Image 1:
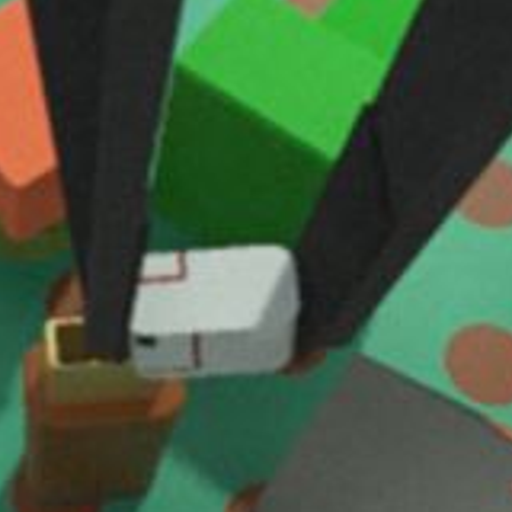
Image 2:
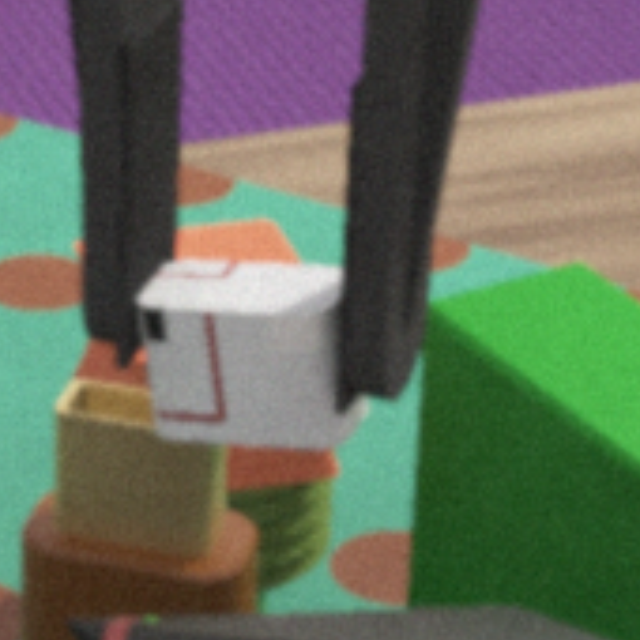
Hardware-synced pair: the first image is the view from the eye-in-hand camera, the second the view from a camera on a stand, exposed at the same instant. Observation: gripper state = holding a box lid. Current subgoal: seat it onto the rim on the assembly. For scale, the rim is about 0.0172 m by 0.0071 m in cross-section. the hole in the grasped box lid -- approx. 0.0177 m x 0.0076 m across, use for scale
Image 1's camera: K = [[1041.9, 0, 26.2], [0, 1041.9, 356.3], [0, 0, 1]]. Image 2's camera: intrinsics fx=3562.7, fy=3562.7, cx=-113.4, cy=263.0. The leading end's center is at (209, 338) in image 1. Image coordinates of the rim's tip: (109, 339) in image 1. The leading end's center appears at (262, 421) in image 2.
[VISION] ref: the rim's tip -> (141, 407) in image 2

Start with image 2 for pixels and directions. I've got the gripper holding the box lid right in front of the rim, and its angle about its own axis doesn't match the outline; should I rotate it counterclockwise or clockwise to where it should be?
Rotate it 4° counterclockwise.
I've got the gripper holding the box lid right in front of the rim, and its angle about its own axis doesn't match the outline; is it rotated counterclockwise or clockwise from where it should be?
It's rotated 4° clockwise from where it should be.
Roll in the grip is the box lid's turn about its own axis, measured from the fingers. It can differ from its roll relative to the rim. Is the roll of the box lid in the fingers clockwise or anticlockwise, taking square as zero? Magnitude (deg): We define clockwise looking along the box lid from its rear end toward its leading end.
0°
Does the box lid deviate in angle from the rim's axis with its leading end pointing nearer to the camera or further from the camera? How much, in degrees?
Nearer, 3°
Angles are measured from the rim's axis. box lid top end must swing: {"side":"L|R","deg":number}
{"side":"R","deg":9}
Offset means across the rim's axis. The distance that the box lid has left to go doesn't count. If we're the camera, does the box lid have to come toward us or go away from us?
away from us
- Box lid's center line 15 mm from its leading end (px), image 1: (208, 291)
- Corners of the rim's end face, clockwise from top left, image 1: (45, 321), (168, 311), (175, 358), (50, 368)
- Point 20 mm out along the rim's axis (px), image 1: (120, 274)
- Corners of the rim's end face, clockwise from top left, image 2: (73, 378), (230, 404), (212, 437), (52, 410)
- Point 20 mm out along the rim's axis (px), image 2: (145, 237)
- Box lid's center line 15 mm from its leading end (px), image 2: (244, 290)
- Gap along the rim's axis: 1.8 mm
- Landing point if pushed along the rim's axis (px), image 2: (261, 436)
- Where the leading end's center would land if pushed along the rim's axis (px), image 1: (207, 343)
